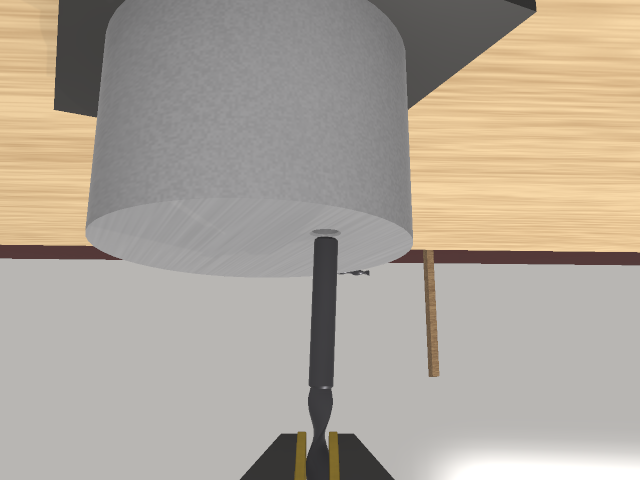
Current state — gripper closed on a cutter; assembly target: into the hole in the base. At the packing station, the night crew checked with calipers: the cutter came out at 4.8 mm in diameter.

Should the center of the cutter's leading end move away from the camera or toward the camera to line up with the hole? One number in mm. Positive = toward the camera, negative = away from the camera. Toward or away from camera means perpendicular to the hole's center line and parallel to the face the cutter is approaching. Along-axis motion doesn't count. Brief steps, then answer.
Leading end at (326,238), hole at (325,233)
Gap along the axis ≈ 1.2 mm
Pushed straight in, it lands at (326,232)
Its miss has a component of 0.7 px toward the camera
Scale that way ≈ 1.31 px/mm
Offset = 0.7 / 1.31 = 0.5 mm
=> -0.5
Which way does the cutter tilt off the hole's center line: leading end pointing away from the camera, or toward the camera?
toward
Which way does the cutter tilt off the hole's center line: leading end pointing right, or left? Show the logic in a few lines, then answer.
Leading end at (326,238)
30 mm back along its center line: (320,394)
If it were straight, that would be at (326,394)
The difference has a component of 6.2 px left
At about 5.34 px/mm, that's 6.2 / 5.34 = 1.2 mm
Its back end leans asin(1.2 / 30) = 2° that way, so its leading end points right
=> right
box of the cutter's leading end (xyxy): [316, 236, 335, 239]
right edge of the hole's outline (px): (338,233)
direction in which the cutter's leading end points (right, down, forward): [0.04, -0.98, 0.17]
